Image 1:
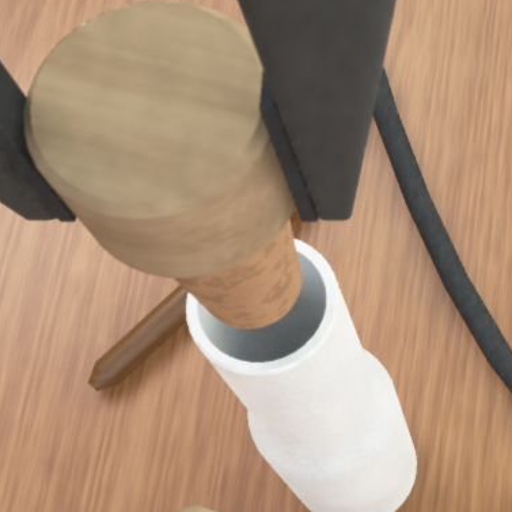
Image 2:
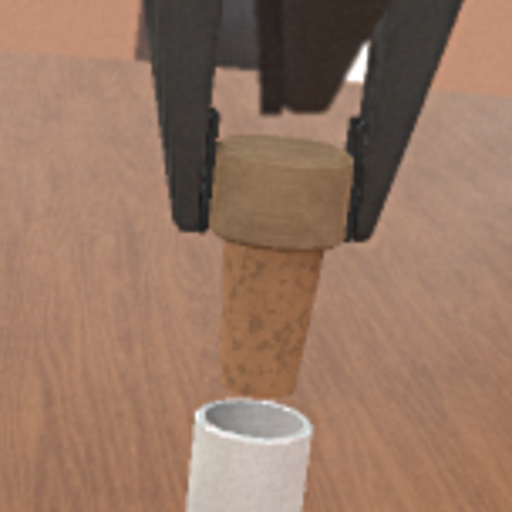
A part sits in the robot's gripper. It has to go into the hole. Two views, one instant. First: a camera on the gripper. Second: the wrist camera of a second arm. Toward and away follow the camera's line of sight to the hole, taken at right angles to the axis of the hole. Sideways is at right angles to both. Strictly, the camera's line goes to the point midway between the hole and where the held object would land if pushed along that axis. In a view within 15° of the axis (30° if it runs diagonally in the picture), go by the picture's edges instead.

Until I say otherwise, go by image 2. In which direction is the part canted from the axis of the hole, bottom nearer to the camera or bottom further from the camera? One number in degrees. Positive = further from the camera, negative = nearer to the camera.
0

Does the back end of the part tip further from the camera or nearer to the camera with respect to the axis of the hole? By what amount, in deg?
0 degrees

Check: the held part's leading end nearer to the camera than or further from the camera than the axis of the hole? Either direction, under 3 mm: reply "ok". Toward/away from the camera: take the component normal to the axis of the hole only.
ok

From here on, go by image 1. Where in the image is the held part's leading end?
[251, 282]

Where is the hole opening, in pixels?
[262, 301]

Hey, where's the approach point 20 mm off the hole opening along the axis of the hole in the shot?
[222, 231]

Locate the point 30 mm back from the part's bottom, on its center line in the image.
[180, 156]

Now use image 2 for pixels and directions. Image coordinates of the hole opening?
[254, 419]

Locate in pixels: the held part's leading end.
[257, 384]

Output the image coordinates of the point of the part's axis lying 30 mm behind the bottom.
[278, 207]

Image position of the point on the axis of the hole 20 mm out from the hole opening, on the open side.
[267, 304]

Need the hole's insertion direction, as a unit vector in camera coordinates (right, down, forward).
[-0.12, 0.95, 0.30]

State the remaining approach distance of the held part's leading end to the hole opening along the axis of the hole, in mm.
6.1 mm

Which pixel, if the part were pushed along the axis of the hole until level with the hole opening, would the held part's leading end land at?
[254, 419]

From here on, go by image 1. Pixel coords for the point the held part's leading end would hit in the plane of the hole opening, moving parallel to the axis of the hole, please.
[262, 301]

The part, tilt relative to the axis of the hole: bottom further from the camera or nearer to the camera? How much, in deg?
0 degrees
